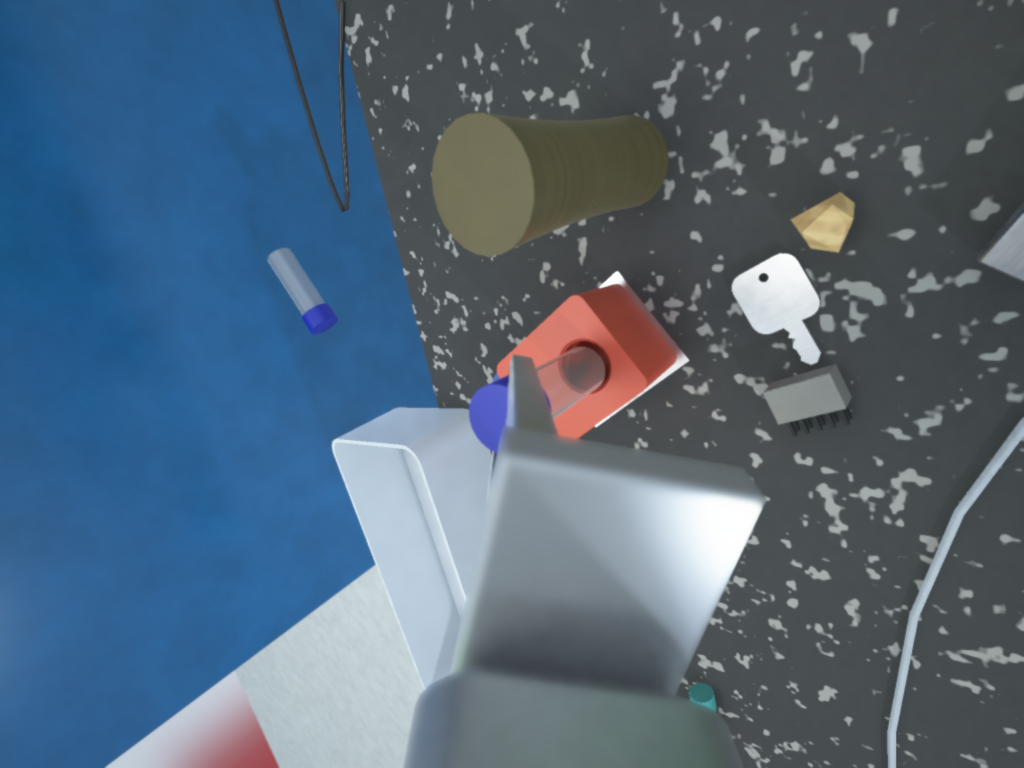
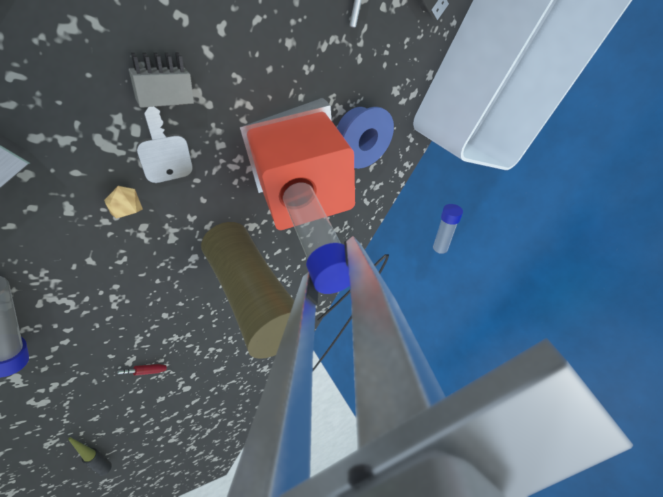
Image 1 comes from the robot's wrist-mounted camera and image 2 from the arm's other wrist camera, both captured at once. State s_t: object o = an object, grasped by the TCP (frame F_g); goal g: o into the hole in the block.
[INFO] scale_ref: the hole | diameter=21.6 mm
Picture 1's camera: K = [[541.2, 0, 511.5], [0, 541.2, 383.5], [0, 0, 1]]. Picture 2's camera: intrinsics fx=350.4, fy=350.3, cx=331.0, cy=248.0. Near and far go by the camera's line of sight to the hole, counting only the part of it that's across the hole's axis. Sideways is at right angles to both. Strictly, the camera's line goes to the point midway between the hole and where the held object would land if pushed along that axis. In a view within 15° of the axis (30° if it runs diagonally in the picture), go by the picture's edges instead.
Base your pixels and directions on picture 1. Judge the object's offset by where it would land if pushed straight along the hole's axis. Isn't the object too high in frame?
No
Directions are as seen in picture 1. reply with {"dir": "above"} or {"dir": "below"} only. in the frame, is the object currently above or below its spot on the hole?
{"dir": "below"}
